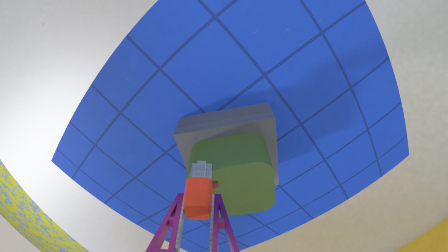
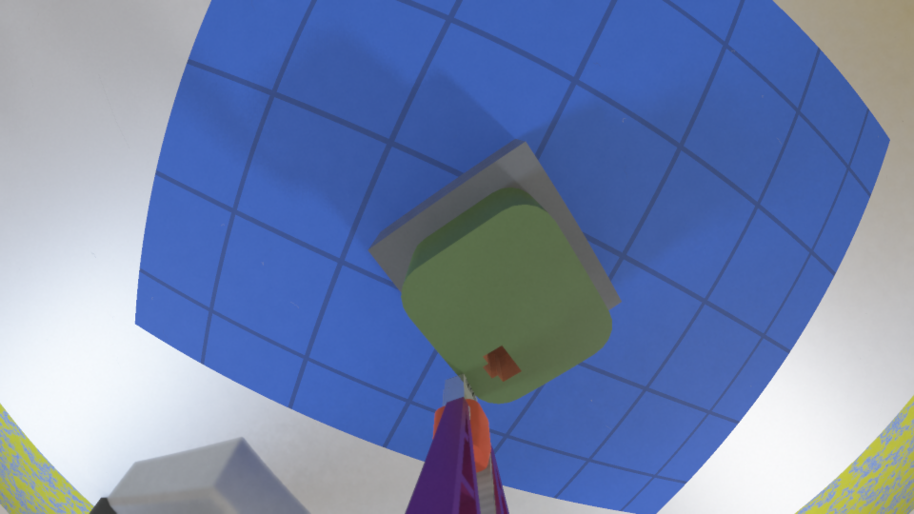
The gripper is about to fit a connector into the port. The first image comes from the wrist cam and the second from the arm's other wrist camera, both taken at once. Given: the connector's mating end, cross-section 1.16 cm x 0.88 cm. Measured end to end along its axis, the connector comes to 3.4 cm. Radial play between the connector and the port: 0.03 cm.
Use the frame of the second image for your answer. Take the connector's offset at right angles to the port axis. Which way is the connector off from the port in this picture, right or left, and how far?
Left, 14.1 mm
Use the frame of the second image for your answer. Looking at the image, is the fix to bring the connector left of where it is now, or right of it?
The fix is to bring it right.
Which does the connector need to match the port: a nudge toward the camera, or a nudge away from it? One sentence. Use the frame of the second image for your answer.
It needs a nudge toward the camera.
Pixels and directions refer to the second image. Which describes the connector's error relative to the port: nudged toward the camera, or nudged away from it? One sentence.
It's nudged away from the camera.
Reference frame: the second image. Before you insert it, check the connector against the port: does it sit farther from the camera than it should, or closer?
Farther
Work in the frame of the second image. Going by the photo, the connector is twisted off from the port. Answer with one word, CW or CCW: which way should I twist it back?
CCW
